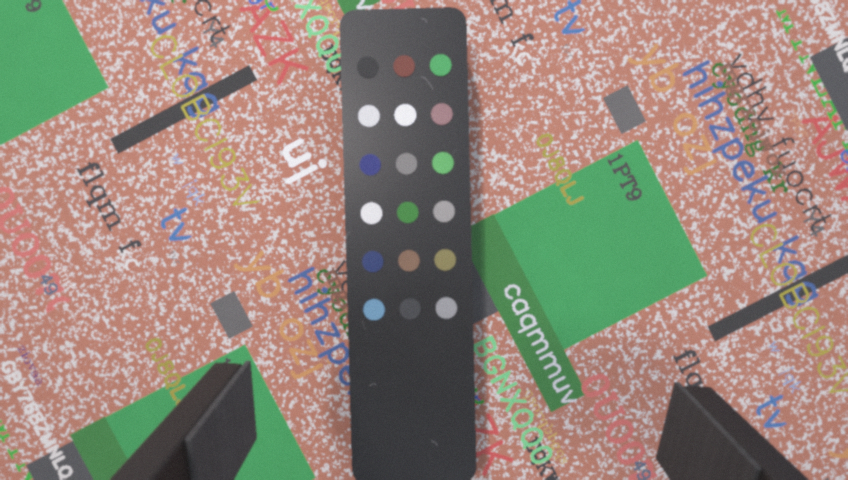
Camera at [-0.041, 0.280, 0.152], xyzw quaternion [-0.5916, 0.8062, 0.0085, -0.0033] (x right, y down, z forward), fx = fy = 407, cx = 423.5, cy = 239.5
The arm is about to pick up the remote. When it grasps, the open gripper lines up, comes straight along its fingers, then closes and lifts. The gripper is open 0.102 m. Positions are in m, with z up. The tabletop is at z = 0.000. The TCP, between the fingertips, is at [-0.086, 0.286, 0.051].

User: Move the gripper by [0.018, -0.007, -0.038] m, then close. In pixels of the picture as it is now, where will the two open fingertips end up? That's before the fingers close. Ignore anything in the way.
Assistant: [303, 298] and [602, 313]

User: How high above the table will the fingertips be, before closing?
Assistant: 0.013 m

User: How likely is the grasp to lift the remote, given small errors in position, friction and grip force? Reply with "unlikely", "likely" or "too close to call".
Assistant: too close to call
